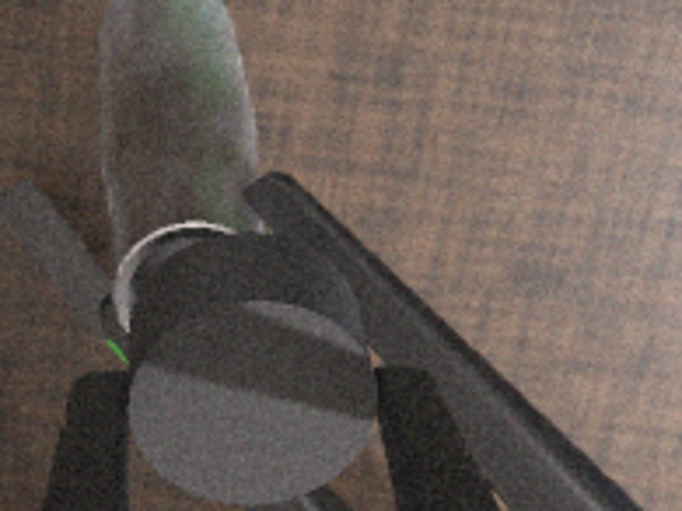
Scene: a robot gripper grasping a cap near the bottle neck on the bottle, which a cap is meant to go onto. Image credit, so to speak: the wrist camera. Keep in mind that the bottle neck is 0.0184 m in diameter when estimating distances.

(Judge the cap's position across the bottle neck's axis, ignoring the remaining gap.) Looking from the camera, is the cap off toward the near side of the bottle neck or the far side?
Near side
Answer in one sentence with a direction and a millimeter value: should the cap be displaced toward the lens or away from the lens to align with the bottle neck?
It should be displaced 0.9 mm away from the lens.
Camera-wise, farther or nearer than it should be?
Nearer
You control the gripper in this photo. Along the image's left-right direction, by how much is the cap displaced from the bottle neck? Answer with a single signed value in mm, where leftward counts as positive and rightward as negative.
-4.9 mm
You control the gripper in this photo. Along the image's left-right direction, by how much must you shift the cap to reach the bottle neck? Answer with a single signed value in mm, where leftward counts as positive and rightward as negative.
+4.9 mm
